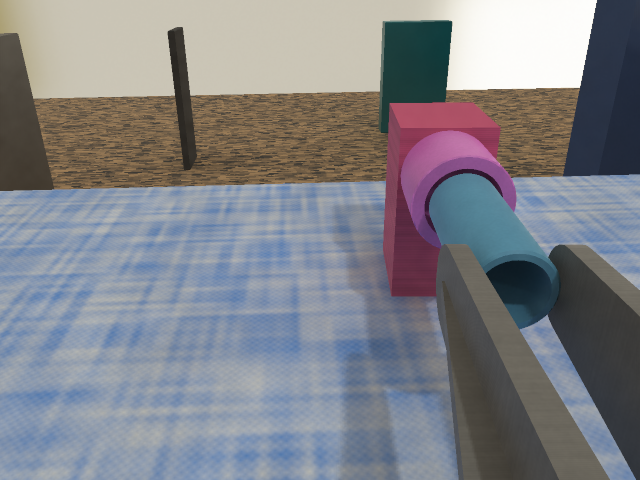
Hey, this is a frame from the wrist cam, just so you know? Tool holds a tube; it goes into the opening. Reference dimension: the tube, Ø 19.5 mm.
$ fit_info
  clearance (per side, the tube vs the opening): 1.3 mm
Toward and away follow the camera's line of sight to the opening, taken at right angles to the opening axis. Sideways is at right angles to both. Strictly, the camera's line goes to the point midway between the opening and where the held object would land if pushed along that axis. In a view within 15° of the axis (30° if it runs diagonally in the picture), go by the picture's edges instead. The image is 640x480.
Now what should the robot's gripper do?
It's lined up and straight, so push it straight in.
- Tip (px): (463, 206)
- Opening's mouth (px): (463, 205)
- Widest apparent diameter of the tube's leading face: 71 px
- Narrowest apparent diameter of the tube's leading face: 62 px
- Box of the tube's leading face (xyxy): [429, 173, 498, 236]
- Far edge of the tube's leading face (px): (478, 232)
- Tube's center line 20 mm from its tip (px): (481, 236)
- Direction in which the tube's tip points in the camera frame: [0.03, -0.43, 0.90]
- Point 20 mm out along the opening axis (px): (480, 236)
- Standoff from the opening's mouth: 0.1 mm
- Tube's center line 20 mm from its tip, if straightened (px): (481, 236)
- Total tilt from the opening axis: 0 degrees
